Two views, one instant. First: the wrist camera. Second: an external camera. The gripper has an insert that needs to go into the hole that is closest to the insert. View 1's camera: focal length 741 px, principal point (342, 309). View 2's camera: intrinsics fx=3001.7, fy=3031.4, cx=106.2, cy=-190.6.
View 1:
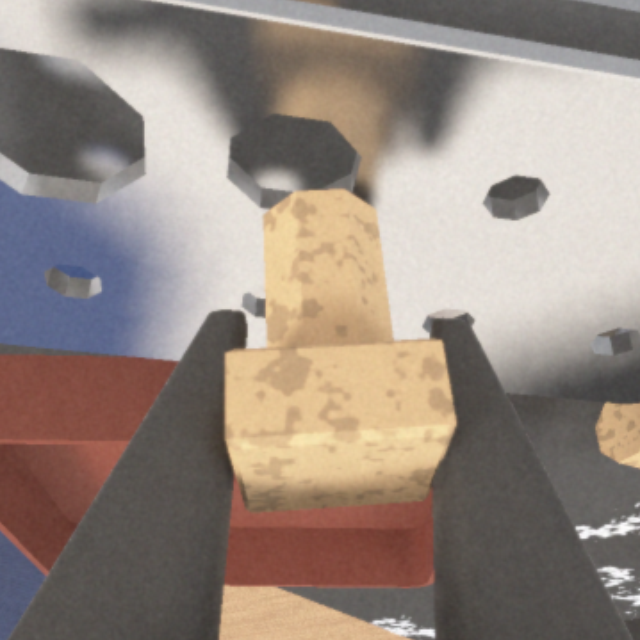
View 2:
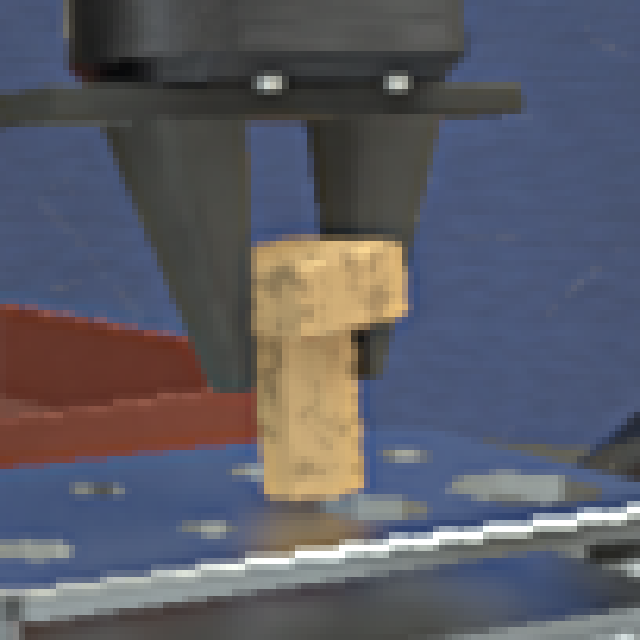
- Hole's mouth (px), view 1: (293, 167)
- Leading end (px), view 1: (320, 226)
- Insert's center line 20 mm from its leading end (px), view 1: (328, 330)
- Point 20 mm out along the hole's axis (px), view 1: (287, 266)
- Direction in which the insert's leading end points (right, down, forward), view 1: [-0.08, -0.85, 0.53]
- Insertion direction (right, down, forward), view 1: [0.00, -0.81, 0.58]
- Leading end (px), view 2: (314, 486)
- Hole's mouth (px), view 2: (373, 507)
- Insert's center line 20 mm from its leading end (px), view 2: (305, 378)
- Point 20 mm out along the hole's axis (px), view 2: (375, 397)
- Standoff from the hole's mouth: 2.5 mm
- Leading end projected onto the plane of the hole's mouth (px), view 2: (314, 500)
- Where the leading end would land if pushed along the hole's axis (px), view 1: (320, 215)

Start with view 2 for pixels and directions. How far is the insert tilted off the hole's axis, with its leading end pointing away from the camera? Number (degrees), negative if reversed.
1

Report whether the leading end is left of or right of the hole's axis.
Left

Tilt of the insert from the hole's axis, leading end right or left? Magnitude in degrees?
Right, 6 degrees

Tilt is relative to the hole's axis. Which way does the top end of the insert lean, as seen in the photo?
Left

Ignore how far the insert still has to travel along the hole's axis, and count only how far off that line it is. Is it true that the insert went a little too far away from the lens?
Yes

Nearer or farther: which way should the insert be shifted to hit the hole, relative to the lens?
Nearer

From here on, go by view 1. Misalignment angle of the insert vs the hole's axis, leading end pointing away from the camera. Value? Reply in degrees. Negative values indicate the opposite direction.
-4

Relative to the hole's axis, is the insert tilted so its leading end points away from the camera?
No
